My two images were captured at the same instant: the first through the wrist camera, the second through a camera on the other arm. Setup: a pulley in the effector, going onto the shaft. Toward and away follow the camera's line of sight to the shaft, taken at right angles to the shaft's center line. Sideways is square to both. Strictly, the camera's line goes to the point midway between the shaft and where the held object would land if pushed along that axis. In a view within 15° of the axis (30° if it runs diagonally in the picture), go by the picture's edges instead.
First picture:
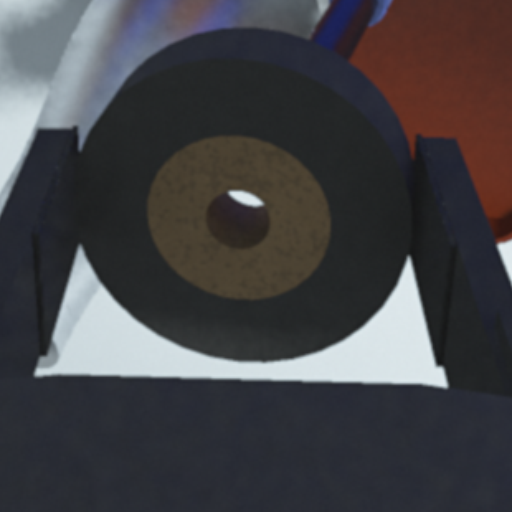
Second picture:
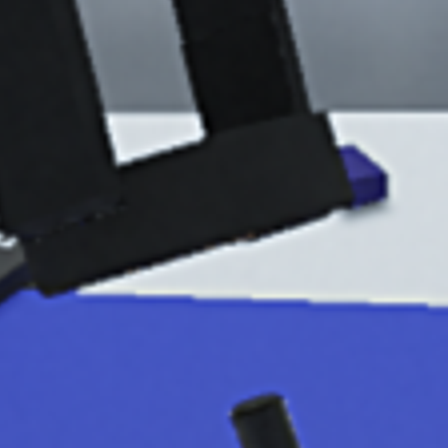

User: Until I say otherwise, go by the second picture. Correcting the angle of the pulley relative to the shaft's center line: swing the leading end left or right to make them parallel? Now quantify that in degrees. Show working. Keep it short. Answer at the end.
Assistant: Leading end at (201, 252)
10 mm back along its center line: (177, 180)
If it were straight, that would be at (175, 180)
The difference has a component of 1.4 px right
At about 7.31 px/mm, that's 1.4 / 7.31 = 0.2 mm
Its tail end leans asin(0.2 / 10) = 1° that way, so its leading end points left
Final answer: 1° right

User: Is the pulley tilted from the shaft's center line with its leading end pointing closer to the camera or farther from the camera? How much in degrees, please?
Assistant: 8° closer
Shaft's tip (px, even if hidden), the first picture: (292, 110)
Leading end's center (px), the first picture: (253, 178)
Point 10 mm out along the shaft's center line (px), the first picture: (275, 139)
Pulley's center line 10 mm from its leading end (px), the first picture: (241, 211)
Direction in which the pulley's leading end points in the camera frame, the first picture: [0.18, -0.43, 0.88]
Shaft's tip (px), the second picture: (254, 401)
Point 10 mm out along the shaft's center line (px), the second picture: (230, 335)
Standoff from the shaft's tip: 22.1 mm
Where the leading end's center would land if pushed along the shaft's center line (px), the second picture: (254, 401)
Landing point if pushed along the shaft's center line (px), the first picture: (292, 111)
